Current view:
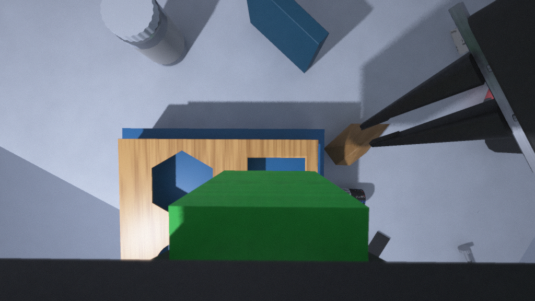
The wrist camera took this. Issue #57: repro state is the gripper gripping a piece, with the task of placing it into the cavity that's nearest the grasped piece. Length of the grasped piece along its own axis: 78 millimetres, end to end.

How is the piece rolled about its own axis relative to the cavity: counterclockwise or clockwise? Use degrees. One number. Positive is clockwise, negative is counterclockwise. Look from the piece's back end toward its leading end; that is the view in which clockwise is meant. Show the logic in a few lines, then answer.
Across its leading end, its midline runs from (224, 214) to (314, 215)
Matched to the cavity, that would run from (224, 214) to (314, 215)
So it's rolled about 0°
Answer: 0
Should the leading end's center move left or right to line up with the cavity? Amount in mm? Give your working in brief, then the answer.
Leading end at (269, 215), cavity at (276, 186)
Gap along the axis ≈ 89.3 mm
Pushed straight in, it lands at (269, 186)
Its miss has a component of 6.5 px left
Scale that way ≈ 0.92 px/mm
Offset = 6.5 / 0.92 = 7.1 mm
Answer: Right, 7.1 mm
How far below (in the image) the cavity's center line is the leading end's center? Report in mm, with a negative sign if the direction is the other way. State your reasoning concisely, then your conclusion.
Leading end at (269, 215), cavity at (276, 186)
Gap along the axis ≈ 89.3 mm
Pushed straight in, it lands at (269, 186)
Its miss has a component of 0.4 px down in the image
Scale that way ≈ 0.92 px/mm
Offset = 0.4 / 0.92 = 0.4 mm
Answer: 0.4
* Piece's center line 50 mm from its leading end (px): (268, 255)
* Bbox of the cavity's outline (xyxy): [247, 157, 305, 215]
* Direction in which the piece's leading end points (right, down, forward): [0.01, -0.04, 1.00]
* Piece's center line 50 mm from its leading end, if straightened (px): (268, 255)
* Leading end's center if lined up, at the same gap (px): (279, 214)
